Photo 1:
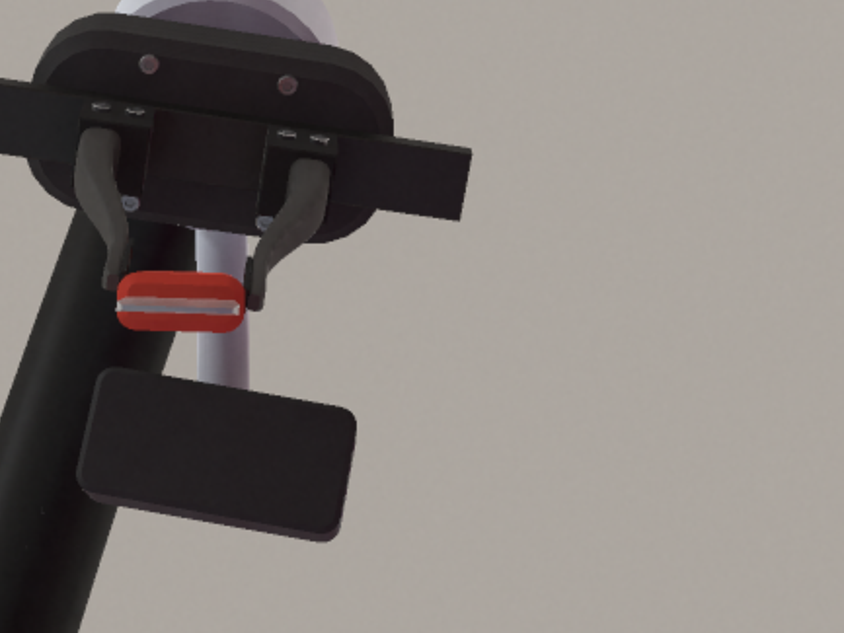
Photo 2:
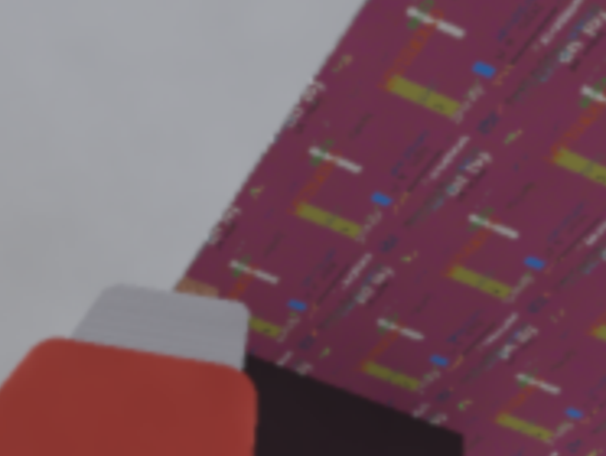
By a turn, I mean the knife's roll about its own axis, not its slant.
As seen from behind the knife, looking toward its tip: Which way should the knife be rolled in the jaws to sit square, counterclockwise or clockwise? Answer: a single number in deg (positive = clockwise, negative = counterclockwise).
-6
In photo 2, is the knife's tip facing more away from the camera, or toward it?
away
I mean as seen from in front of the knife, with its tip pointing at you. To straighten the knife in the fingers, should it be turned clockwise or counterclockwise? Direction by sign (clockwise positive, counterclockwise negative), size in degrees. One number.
6
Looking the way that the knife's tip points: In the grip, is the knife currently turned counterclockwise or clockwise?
clockwise
